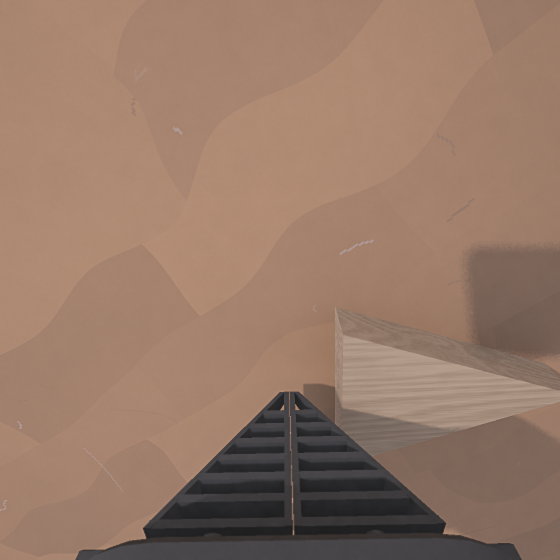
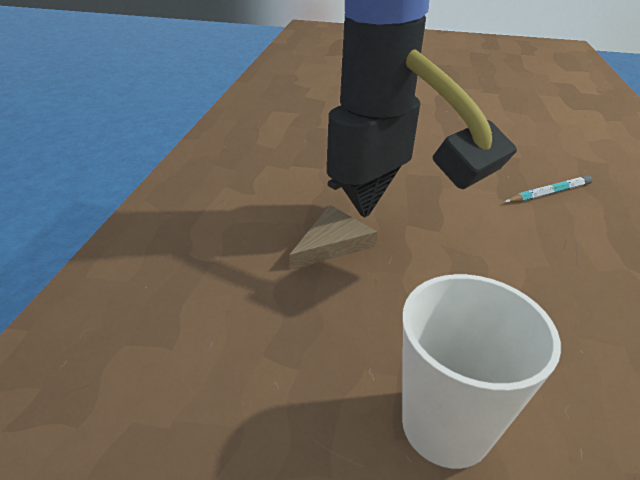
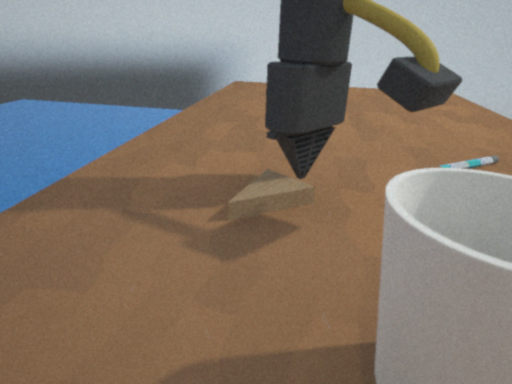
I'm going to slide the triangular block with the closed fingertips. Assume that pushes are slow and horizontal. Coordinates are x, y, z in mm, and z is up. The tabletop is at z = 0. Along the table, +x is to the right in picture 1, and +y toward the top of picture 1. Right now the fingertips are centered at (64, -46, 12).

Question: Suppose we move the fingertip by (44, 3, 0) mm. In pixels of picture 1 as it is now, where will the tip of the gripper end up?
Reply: (405, 391)

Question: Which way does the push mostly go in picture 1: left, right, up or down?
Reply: right

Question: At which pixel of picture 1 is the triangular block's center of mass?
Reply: (411, 385)

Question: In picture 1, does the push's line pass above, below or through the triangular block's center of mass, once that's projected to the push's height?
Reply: Through it

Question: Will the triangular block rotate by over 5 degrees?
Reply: No.
